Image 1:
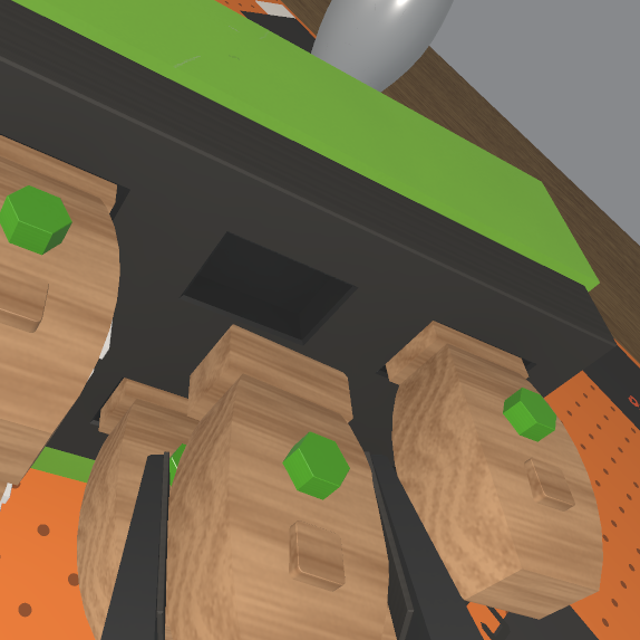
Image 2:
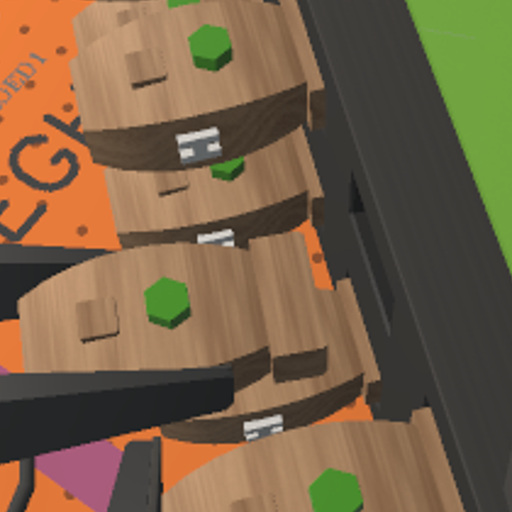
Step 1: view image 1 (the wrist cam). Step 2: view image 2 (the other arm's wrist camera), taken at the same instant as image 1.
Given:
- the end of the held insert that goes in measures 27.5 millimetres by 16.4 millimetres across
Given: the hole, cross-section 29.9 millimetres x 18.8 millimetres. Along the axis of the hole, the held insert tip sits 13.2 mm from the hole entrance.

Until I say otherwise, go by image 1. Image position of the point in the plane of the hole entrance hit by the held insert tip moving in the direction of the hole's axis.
(263, 325)
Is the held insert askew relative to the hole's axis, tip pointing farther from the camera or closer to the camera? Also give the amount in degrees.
2° farther
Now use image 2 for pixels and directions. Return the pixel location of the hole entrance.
(370, 253)
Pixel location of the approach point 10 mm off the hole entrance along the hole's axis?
(324, 264)
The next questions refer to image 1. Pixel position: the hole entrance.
(268, 293)
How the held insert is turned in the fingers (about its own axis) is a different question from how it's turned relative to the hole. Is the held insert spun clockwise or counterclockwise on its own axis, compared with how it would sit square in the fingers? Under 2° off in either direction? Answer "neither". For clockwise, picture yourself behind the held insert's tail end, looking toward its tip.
Clockwise
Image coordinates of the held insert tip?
(268, 371)
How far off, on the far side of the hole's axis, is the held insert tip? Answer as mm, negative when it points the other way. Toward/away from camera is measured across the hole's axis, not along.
9
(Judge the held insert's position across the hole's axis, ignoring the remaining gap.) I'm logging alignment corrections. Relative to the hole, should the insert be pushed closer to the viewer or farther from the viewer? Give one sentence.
It should be pushed closer to the viewer.
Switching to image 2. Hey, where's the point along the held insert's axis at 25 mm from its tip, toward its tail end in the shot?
(201, 322)
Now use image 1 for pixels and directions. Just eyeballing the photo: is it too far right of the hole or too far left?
It's too far left.
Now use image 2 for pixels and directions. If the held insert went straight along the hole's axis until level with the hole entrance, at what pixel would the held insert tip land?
(374, 288)
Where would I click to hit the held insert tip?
(315, 302)
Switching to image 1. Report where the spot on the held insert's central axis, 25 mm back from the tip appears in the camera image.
(271, 474)
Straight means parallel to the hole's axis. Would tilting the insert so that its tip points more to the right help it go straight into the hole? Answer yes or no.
no
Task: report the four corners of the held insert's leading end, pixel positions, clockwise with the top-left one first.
(232, 324), (342, 372), (299, 413), (194, 370)
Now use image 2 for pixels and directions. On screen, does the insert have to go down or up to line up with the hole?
Up
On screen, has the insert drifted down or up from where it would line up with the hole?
Down
